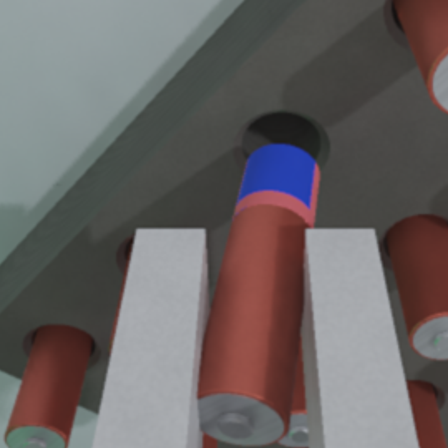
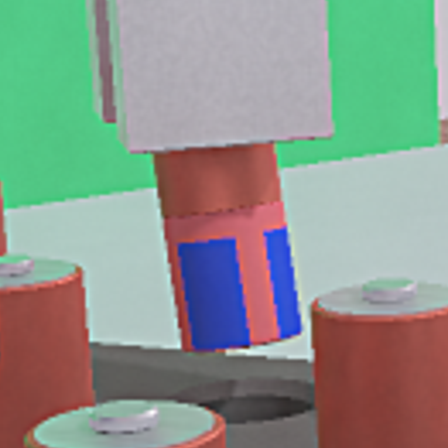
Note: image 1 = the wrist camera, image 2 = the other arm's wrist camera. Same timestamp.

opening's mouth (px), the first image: (281, 150)
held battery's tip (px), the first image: (282, 171)
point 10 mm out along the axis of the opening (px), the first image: (283, 182)
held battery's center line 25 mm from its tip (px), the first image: (263, 274)
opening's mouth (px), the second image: (245, 400)
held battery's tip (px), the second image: (242, 343)
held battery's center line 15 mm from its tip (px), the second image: (223, 216)
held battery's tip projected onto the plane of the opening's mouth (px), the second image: (246, 400)
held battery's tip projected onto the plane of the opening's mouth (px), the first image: (281, 149)

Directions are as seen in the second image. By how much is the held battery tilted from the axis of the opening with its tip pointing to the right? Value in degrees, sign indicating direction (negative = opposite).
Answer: 5

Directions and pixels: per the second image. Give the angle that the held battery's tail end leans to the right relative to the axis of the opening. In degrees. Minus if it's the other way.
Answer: -5

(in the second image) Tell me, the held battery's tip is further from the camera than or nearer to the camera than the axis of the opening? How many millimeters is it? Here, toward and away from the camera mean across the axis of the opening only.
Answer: 0.0 mm

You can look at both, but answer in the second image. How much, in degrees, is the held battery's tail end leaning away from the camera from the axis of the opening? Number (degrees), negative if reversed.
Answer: 8

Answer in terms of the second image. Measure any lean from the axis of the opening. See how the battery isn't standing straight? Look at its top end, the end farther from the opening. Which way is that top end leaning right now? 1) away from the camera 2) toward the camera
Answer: 1
